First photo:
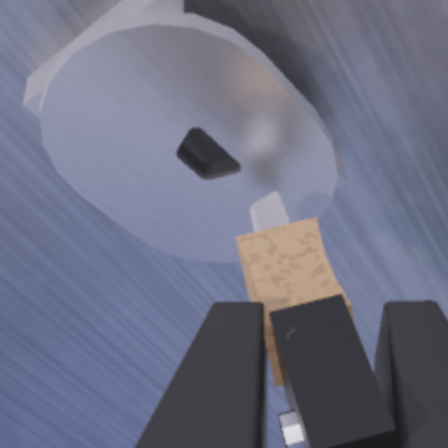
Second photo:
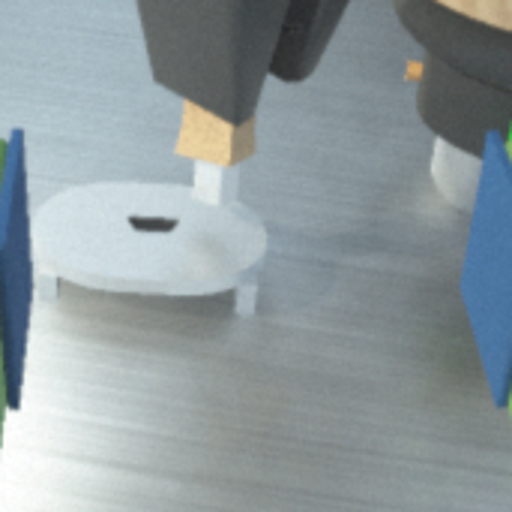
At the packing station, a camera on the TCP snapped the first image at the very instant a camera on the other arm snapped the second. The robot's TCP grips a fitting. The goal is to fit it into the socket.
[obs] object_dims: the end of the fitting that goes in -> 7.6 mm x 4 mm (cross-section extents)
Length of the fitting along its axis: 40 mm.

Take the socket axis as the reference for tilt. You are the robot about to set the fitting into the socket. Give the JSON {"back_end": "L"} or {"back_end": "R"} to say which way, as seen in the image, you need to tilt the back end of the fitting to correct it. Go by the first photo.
{"back_end": "L"}
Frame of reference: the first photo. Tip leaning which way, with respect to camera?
Away from the camera.
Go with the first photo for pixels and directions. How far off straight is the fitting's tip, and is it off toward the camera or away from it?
5.3°, away from the camera
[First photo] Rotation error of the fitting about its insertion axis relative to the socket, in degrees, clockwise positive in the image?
+30.7
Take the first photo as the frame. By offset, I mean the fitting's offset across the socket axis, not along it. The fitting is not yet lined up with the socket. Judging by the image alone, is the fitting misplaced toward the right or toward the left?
Toward the right
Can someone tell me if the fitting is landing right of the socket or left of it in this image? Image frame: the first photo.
It's landing right of it.
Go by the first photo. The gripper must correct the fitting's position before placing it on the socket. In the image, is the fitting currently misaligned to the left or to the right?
To the right
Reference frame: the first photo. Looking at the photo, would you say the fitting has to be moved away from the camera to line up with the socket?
No
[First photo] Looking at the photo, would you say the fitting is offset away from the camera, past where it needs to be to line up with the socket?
Yes
